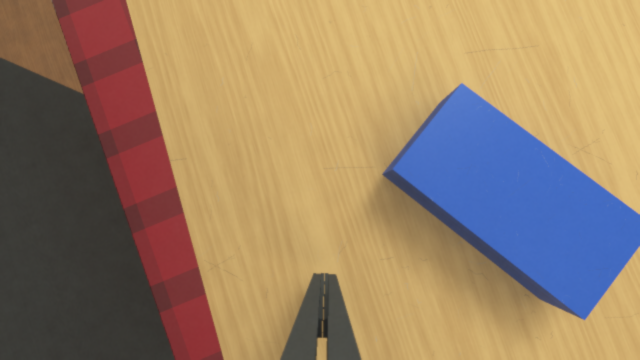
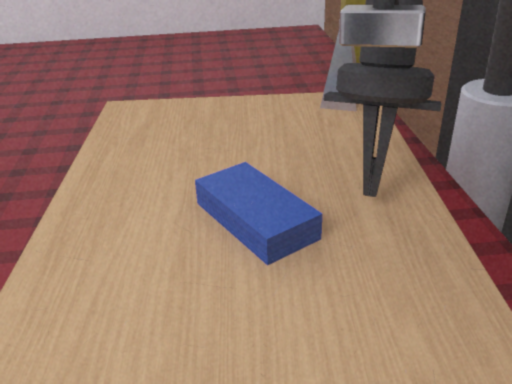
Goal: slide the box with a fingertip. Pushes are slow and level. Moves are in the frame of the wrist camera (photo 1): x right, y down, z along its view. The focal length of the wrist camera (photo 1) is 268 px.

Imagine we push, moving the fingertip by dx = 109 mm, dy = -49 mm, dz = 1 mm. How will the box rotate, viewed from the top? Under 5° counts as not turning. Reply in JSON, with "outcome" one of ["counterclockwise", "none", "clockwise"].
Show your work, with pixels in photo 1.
The push goes from [324, 280] to [528, 188].
In photo 1, it goes mostly right.
The center of mass is at [503, 197].
The push's line passes through the center of mass.
Pushing right, through the center of mass, slides it with almost no turn.
Answer: {"outcome": "none"}

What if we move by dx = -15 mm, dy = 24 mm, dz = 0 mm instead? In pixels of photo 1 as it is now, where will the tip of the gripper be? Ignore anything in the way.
[295, 325]

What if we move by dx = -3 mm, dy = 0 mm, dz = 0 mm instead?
[319, 280]
